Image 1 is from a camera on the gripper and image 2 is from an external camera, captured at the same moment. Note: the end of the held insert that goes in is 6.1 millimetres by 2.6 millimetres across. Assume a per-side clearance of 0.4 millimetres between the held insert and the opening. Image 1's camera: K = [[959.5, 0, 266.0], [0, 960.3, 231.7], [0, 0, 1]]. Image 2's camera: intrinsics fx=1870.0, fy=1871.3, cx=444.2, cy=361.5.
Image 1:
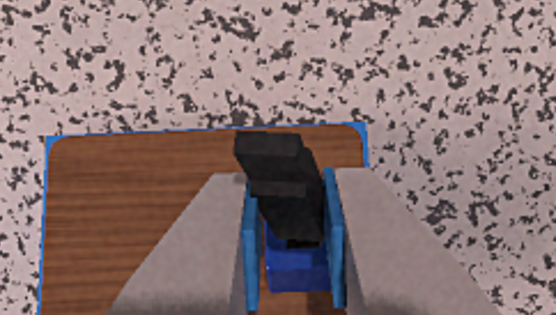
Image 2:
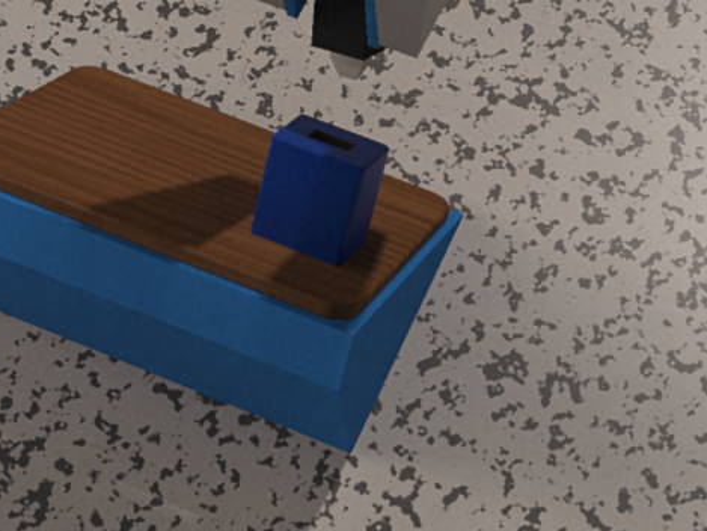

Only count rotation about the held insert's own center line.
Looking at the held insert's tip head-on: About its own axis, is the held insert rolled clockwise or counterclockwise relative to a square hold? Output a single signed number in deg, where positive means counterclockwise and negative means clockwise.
9
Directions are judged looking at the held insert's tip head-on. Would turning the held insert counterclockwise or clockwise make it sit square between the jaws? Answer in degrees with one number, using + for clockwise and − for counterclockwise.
9
